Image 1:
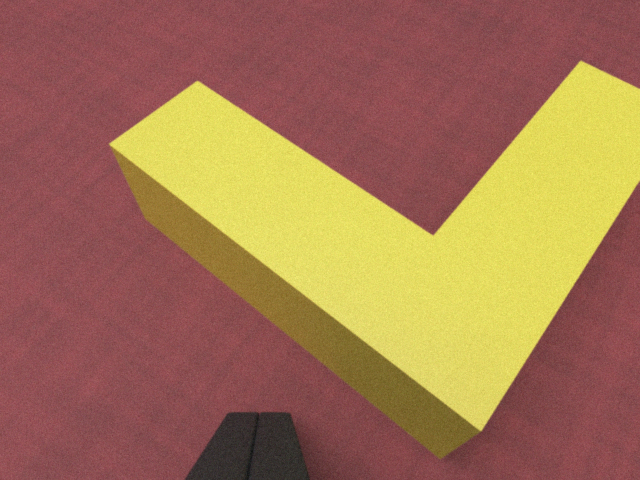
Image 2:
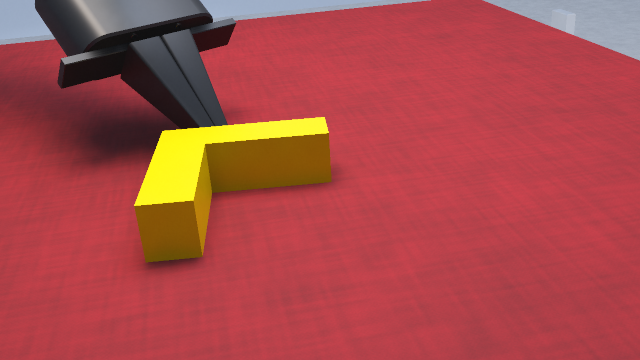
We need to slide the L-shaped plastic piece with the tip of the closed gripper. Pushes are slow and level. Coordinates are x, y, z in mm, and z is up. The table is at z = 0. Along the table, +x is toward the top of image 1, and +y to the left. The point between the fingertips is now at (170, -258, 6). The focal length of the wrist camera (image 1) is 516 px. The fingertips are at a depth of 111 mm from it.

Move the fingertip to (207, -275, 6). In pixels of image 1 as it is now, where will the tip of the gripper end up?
(334, 275)

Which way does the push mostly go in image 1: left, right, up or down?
up

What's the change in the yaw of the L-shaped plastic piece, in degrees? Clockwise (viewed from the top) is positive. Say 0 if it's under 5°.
8

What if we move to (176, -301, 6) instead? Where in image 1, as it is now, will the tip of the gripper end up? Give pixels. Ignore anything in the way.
(454, 399)

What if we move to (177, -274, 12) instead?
(335, 389)

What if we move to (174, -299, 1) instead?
(439, 415)
